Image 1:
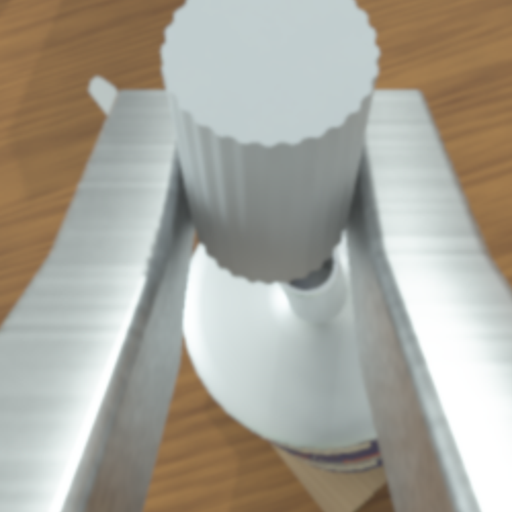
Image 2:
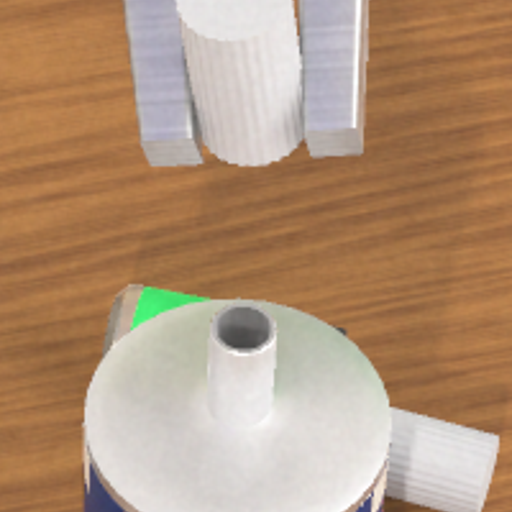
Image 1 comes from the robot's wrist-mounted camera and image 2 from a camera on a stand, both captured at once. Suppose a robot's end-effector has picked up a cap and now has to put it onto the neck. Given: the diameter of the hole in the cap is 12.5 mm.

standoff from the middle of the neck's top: 42 mm
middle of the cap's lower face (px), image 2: [253, 122]
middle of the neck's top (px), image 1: [306, 262]
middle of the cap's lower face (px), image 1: [269, 210]
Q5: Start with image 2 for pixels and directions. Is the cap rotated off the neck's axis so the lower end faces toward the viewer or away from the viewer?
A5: away
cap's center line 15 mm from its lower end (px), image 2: [243, 59]
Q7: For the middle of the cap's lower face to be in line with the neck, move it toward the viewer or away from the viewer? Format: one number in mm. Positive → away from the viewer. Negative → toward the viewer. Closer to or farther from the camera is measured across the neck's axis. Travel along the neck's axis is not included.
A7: -6
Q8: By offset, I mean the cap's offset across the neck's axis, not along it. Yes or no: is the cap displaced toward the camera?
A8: No
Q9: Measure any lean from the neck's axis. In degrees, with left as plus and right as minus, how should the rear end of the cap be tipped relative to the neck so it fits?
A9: -8°
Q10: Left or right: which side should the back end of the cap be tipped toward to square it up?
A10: Right
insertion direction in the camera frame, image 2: [-0.06, 0.56, 0.83]
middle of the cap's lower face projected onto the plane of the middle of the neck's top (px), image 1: [307, 302]
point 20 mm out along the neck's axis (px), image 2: [248, 246]
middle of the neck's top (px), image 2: [243, 328]
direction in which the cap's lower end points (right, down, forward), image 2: [0.08, 0.49, 0.87]
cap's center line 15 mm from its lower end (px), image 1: [269, 142]
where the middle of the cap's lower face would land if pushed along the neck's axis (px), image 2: [243, 298]
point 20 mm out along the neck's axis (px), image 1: [291, 221]
